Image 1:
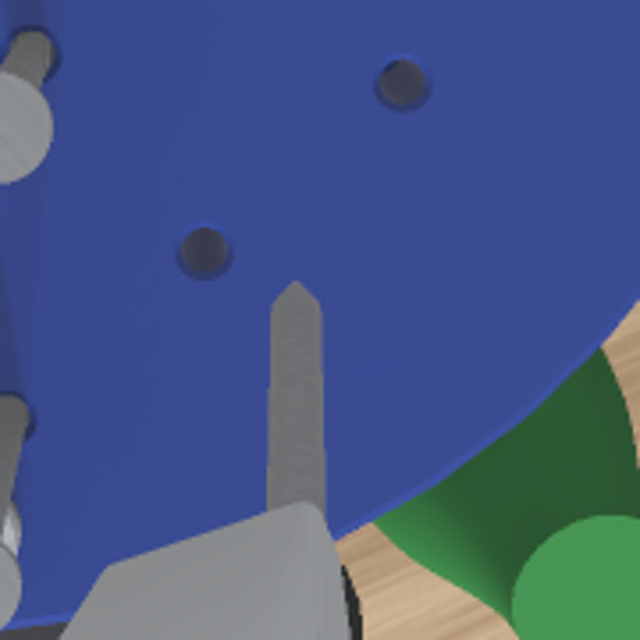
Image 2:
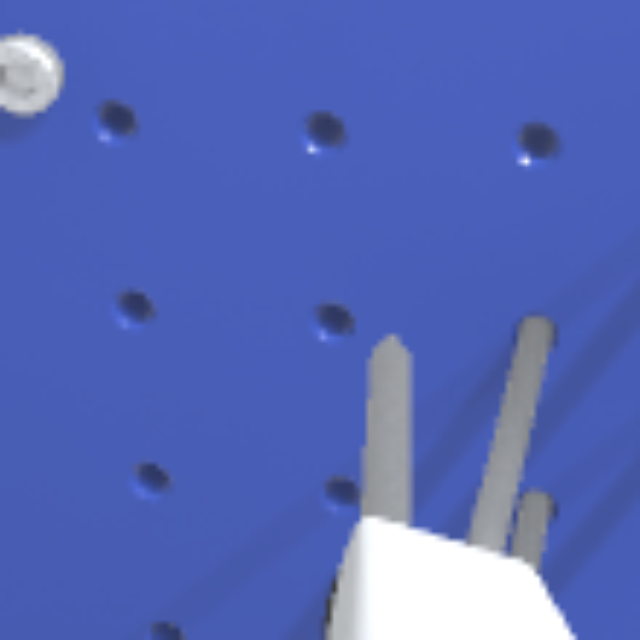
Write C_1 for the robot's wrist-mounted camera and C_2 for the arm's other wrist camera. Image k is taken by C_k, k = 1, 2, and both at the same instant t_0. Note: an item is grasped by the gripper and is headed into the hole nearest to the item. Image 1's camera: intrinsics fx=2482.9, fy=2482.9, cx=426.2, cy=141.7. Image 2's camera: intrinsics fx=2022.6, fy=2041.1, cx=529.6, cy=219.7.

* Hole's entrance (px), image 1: (204, 251)
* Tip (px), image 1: (296, 283)
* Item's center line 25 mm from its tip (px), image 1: (296, 493)
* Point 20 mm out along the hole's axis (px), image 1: (210, 312)
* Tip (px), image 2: (391, 337)
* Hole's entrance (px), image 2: (536, 145)
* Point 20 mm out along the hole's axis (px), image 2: (504, 257)
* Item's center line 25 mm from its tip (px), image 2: (385, 509)
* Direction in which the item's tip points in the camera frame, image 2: [-0.05, -0.34, 0.94]
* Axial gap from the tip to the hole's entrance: 32.2 mm
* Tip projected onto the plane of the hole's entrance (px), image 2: (462, 143)
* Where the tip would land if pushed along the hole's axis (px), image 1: (271, 191)

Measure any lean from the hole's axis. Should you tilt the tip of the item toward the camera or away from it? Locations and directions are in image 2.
toward

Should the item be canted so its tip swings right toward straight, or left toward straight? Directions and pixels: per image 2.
Right

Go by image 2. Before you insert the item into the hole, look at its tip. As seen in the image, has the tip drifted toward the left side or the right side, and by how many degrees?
The left side, 7 degrees

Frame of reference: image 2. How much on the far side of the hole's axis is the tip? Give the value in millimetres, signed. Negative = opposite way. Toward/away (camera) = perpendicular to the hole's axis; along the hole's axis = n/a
2.0

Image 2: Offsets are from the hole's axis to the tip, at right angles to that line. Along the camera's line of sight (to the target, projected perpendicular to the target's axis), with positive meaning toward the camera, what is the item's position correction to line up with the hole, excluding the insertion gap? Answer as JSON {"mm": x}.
{"mm": 2.0}
